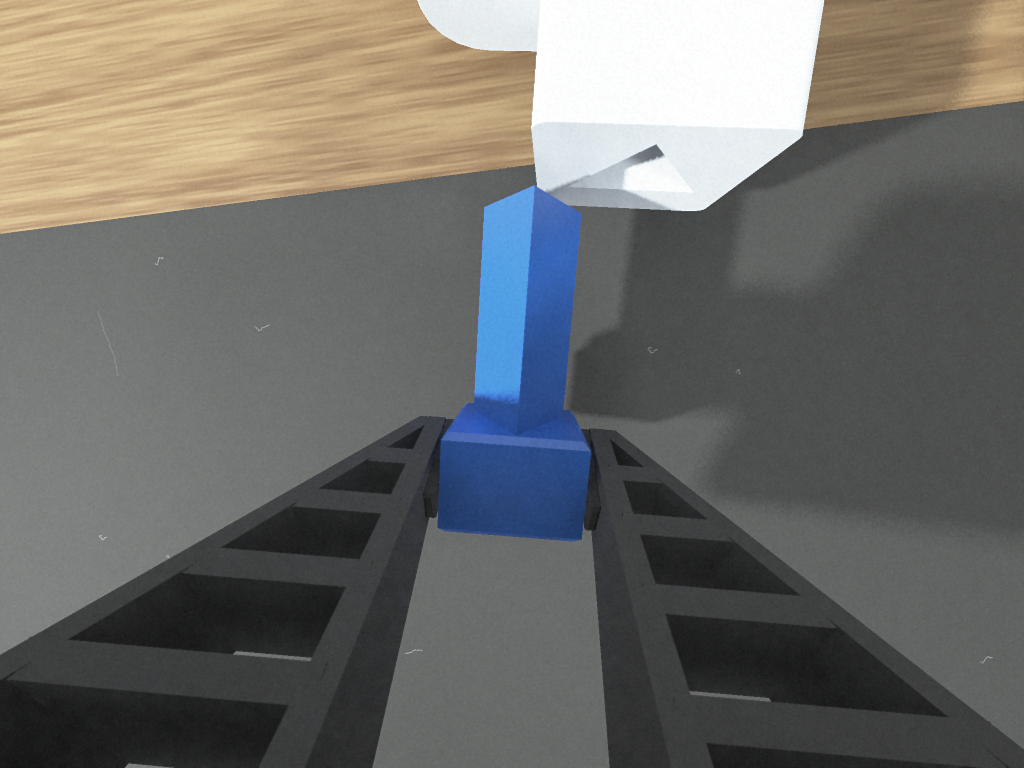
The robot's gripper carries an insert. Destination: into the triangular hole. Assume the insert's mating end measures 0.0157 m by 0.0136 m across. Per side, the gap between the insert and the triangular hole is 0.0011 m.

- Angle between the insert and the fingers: 66 deg
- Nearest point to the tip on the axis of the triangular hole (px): (633, 204)
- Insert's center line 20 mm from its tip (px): (523, 336)
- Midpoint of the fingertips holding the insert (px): (516, 433)
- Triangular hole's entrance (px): (636, 177)
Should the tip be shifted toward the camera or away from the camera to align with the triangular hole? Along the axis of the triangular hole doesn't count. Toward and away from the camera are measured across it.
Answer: Toward
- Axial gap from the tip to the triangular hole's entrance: 4 mm
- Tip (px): (533, 203)
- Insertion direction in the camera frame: [0.07, -0.99, -0.15]
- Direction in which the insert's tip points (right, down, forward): [0.07, -0.98, -0.17]
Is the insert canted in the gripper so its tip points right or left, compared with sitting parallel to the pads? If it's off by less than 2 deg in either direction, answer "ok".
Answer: ok
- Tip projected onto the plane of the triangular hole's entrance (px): (535, 177)
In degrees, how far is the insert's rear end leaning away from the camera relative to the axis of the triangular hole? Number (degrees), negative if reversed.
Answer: 1
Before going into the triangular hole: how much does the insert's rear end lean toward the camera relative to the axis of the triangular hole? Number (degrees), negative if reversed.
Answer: -1
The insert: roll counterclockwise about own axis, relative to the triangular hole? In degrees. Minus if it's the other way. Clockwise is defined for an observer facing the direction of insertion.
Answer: -4
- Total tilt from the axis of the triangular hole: 1 deg
